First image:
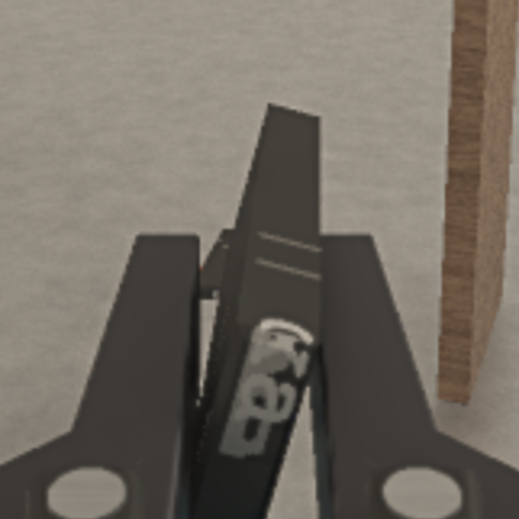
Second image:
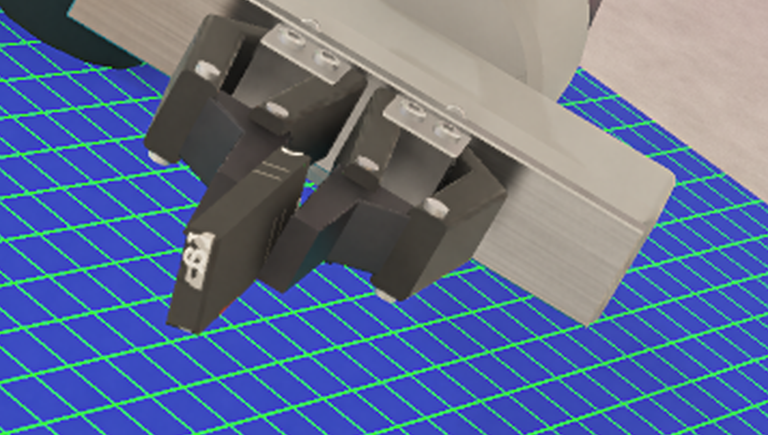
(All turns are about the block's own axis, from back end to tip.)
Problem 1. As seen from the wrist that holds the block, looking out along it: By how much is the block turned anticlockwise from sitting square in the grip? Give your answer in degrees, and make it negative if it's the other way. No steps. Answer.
-15

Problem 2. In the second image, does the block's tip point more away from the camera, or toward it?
toward

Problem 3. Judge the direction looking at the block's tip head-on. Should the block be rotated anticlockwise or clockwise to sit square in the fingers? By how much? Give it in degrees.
clockwise, 15°
